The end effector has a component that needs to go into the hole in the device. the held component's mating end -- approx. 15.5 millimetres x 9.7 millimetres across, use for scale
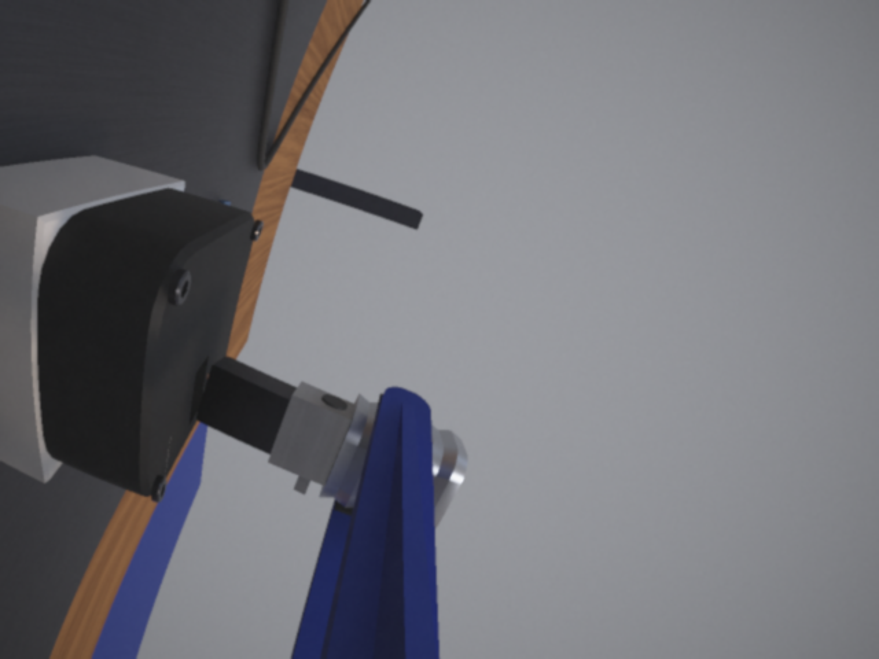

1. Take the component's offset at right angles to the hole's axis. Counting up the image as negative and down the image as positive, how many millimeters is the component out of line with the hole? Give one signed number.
-1.8 mm
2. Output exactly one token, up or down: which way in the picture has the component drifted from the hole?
up
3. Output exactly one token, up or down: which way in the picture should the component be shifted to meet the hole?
down
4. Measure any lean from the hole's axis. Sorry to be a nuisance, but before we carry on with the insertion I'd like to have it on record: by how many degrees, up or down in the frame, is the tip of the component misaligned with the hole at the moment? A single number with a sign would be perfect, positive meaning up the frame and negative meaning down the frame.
+7°
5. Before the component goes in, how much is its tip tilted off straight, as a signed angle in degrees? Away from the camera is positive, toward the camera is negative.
+4°
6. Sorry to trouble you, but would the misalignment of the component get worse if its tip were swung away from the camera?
Yes
